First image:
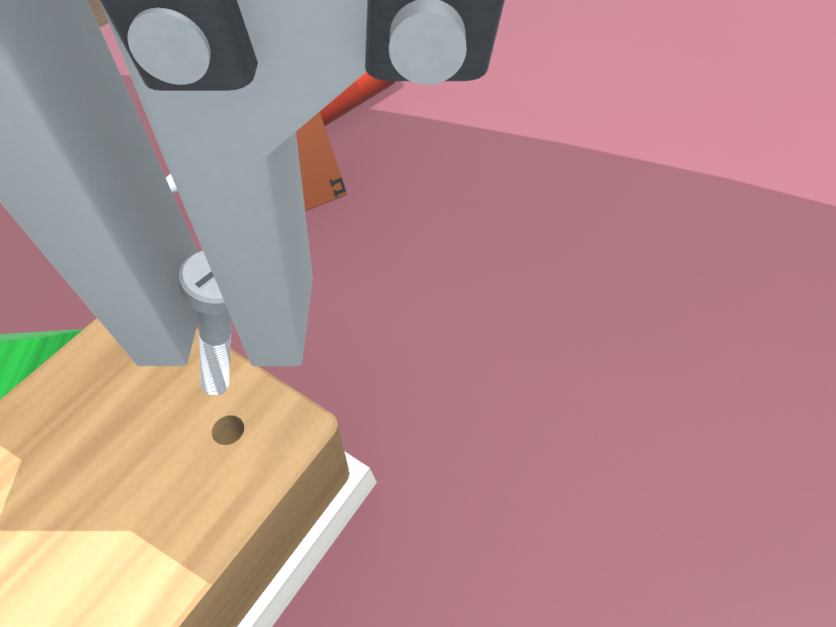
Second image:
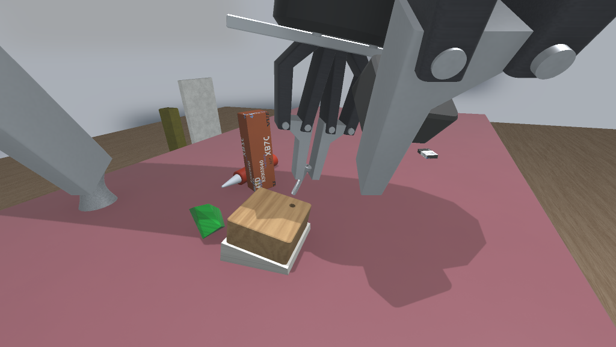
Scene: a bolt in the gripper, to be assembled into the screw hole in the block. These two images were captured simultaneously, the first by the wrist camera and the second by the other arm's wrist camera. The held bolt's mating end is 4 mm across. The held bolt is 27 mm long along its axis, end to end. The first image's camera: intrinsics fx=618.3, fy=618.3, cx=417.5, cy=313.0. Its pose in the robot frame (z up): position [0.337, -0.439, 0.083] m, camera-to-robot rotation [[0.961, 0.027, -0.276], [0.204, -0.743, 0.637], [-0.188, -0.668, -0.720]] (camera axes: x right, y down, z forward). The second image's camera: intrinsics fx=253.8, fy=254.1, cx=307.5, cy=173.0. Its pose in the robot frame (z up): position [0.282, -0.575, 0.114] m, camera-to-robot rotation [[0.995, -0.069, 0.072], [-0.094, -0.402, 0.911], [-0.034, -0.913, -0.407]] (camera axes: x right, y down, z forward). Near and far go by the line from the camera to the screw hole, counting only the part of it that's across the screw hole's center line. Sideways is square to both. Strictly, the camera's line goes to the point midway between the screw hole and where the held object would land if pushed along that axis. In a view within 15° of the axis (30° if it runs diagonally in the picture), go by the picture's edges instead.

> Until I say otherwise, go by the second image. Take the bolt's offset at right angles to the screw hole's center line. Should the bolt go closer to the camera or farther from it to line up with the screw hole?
Closer

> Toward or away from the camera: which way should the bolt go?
Toward the camera

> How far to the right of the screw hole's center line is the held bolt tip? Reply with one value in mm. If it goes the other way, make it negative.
-0.9

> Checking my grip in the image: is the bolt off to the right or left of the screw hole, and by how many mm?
Left, 0.9 mm

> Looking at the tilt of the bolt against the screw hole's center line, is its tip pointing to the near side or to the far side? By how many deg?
near side, 4 degrees

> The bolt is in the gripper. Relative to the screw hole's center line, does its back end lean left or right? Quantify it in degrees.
right, 15 degrees

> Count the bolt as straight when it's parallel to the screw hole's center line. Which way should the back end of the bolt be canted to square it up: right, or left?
It should be canted left.

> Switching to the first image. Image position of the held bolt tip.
[215, 384]

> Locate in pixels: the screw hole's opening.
[228, 429]

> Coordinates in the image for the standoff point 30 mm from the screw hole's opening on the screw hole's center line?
[163, 319]

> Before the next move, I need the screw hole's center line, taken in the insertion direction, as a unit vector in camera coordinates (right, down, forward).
[0.00, 0.58, 0.81]

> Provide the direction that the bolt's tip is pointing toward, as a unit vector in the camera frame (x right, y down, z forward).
[-0.26, 0.55, 0.79]

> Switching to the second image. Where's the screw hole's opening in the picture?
[292, 205]

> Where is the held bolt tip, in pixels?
[293, 193]

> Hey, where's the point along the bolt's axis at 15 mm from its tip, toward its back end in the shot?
[301, 178]

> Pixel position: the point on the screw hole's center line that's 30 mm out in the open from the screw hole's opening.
[298, 173]

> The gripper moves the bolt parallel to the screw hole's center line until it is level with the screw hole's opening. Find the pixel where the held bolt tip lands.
[291, 203]

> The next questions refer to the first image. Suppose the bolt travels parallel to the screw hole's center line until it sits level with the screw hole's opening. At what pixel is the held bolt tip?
[231, 413]

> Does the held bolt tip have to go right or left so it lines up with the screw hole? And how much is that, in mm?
left, 1.6 mm

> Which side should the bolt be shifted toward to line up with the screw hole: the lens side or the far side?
the lens side

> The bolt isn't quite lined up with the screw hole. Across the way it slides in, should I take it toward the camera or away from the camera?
toward
